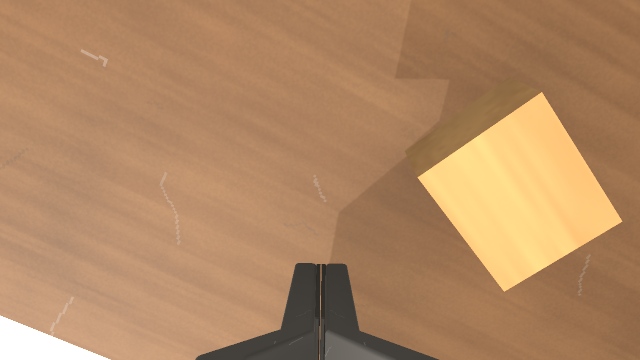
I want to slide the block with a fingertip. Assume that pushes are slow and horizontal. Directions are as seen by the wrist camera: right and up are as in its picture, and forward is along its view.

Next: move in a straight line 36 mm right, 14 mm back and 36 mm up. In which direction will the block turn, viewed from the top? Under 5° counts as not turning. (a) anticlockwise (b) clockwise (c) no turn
b

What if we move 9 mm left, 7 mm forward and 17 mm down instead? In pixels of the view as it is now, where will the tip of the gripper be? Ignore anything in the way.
(288, 353)
